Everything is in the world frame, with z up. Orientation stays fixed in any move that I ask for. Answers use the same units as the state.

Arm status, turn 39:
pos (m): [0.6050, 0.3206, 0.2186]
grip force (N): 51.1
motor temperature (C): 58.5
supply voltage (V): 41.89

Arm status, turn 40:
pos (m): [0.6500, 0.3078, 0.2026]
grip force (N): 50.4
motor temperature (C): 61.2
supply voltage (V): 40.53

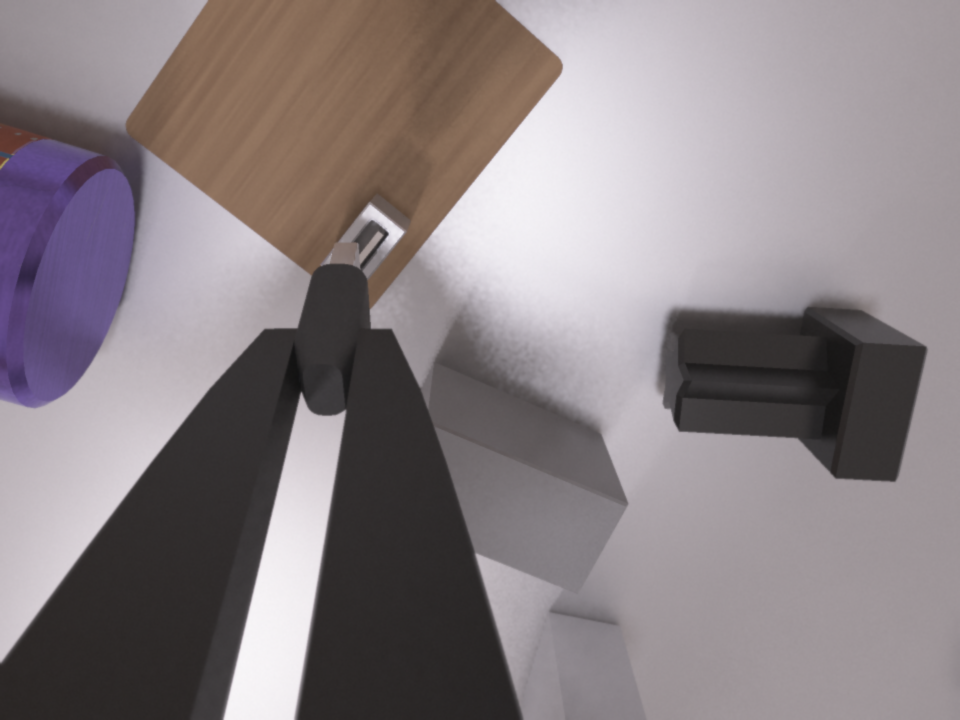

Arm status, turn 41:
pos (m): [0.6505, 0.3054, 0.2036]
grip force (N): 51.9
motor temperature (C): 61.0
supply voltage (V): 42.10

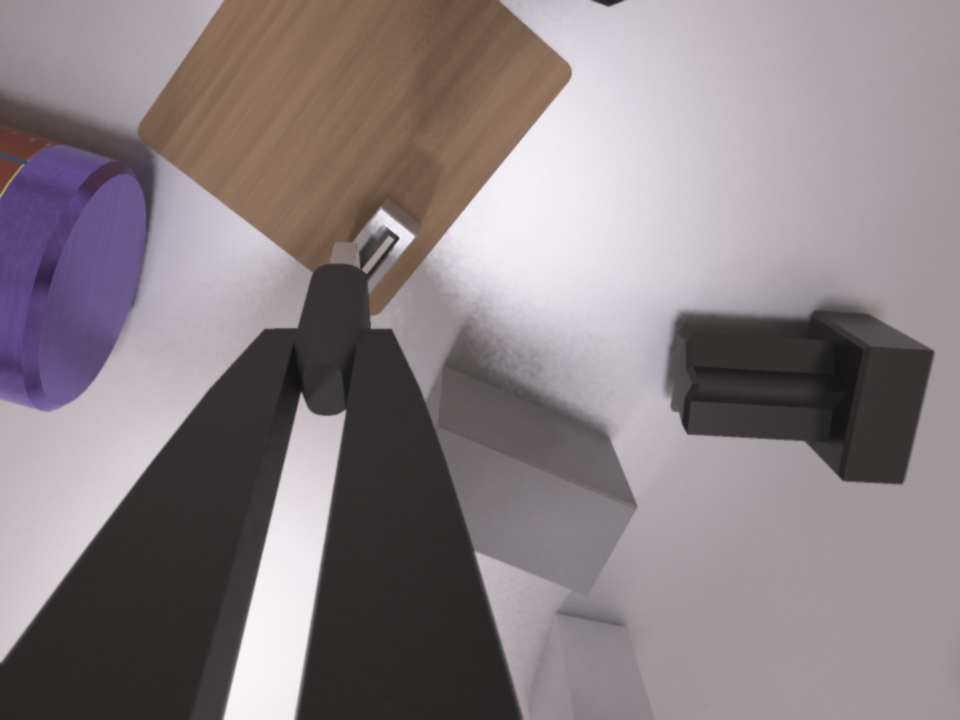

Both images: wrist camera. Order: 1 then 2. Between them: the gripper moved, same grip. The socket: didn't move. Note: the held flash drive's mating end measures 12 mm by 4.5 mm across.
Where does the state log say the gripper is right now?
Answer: [0.6505, 0.3054, 0.2036]
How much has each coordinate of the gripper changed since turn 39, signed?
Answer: [0.0455, -0.0152, -0.0150]
